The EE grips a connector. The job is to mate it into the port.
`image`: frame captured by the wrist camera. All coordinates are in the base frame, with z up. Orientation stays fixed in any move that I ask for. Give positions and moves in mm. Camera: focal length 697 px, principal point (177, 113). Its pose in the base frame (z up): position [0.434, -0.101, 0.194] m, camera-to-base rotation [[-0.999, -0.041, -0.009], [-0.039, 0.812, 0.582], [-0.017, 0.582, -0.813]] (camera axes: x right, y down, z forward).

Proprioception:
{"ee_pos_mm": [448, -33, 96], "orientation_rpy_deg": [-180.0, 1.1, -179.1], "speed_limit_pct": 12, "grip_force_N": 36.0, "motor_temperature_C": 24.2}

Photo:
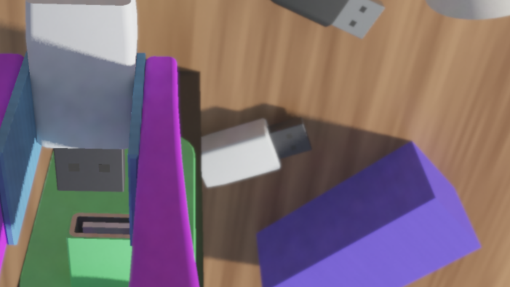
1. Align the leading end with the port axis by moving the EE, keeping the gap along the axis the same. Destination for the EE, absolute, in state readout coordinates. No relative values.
[447, -33, 91]
